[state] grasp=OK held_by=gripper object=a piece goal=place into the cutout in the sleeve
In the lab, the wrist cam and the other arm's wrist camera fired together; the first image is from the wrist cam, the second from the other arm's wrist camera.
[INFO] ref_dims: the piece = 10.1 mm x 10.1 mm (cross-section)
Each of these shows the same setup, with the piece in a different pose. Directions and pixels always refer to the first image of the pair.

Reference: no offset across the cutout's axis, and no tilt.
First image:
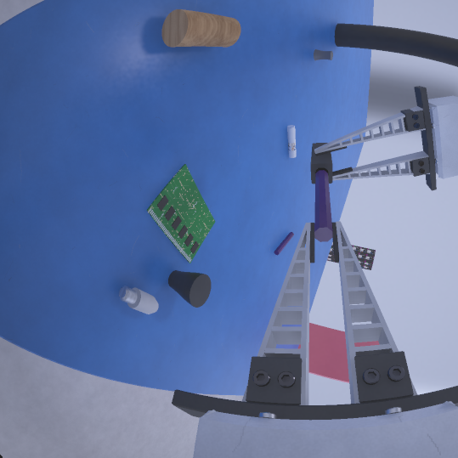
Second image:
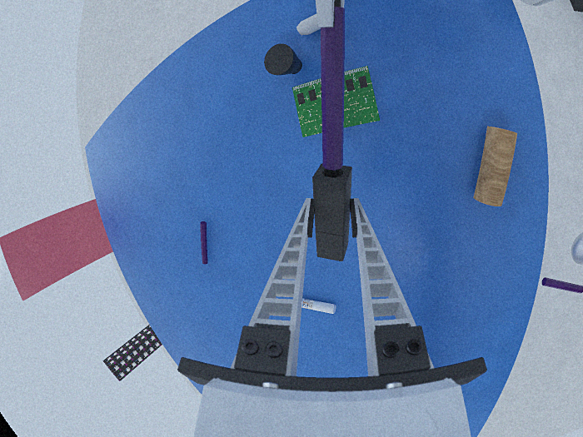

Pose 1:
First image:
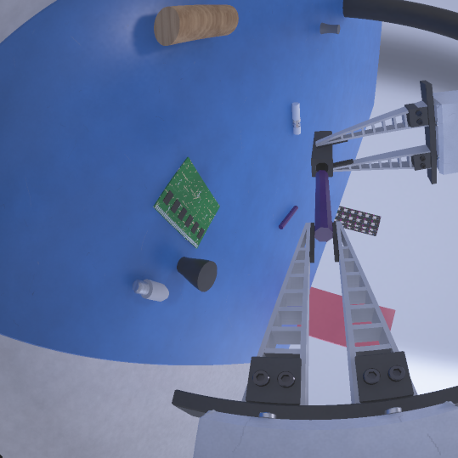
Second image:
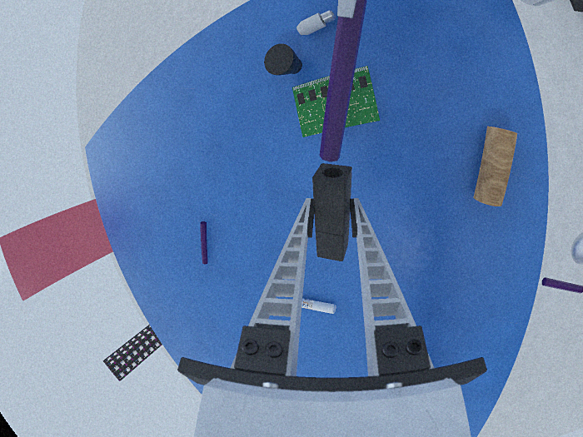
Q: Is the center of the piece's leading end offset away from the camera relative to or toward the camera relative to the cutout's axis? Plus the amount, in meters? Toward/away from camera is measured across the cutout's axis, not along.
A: Away, 0.002 m
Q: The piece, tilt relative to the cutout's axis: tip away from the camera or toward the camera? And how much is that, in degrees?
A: Away, 9 degrees
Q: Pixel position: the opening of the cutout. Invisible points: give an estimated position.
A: [322, 168]

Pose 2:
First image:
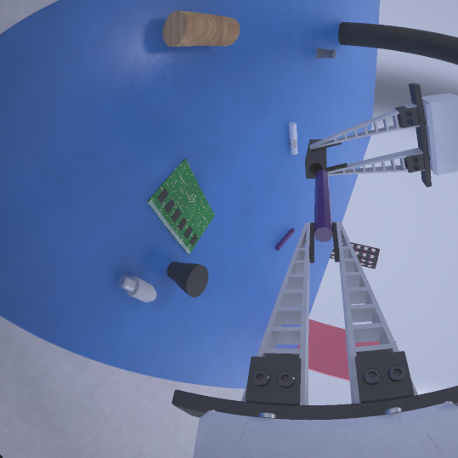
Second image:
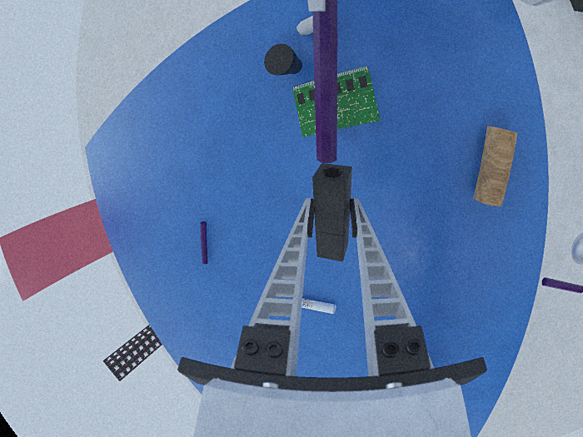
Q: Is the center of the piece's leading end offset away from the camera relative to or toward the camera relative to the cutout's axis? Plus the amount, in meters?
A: Away, 0.001 m
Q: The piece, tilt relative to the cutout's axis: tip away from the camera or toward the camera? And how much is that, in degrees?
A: 0 degrees
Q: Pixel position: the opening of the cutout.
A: [316, 169]

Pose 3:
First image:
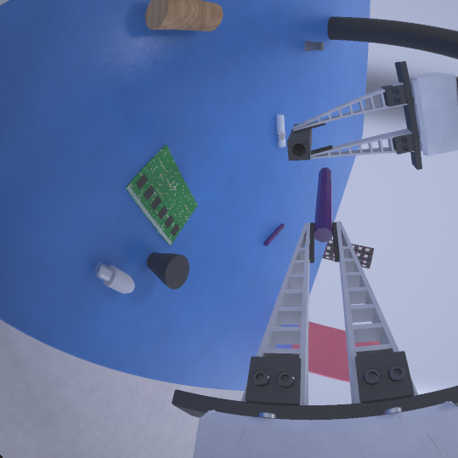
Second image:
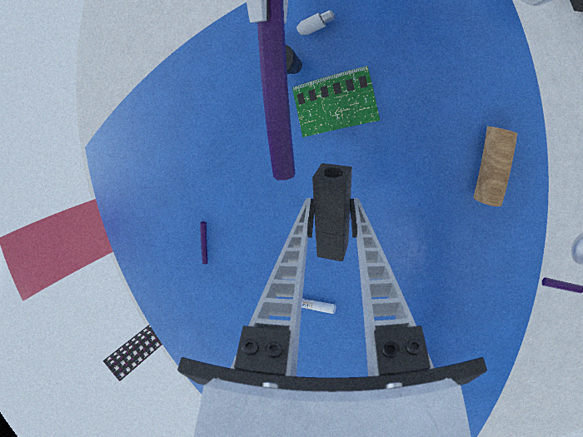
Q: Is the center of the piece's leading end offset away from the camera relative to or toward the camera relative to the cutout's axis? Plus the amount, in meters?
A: Away, 0.016 m
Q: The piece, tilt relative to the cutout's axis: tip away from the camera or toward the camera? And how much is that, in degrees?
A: Toward, 2 degrees
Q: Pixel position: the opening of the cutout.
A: [298, 149]
